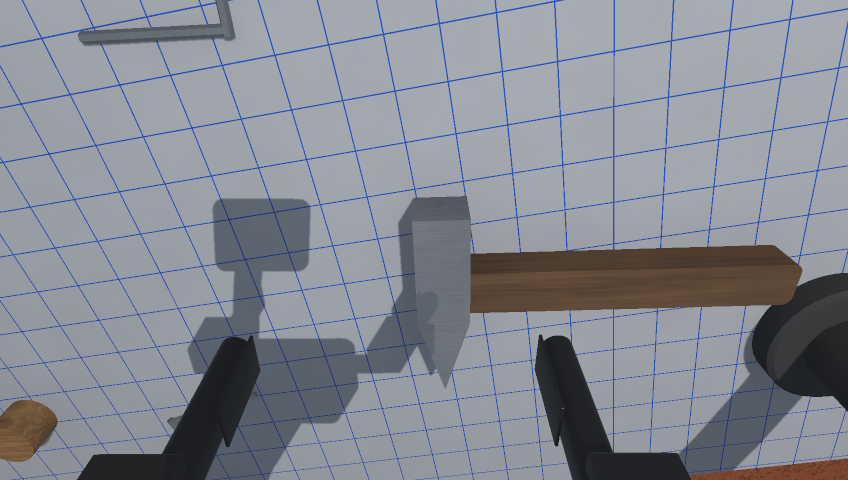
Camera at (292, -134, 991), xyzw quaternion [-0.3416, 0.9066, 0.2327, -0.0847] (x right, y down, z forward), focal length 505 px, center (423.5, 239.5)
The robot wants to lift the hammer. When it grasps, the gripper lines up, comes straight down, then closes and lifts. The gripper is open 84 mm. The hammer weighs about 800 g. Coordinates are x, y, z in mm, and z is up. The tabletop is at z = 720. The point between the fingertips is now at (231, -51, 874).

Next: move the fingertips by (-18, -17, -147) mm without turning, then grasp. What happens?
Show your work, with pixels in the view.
Open fingertips: (379, 174) and (531, 172)
Their height above the table: 8 mm
Way in: clear.
Between the pads: nothing. They close 10 mm to the side of it.
Answer: The fingers miss it, and close on air.

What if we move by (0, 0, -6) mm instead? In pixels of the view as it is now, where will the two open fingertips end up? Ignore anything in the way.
(262, 341) and (533, 339)

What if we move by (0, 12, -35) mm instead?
(267, 307) and (494, 306)

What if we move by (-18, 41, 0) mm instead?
(239, 449) and (485, 448)

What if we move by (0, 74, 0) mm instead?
(144, 473) and (381, 473)

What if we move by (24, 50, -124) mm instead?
(237, 227) and (393, 226)

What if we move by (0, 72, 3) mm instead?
(142, 478) and (383, 477)

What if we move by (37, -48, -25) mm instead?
(263, 131) and (557, 129)
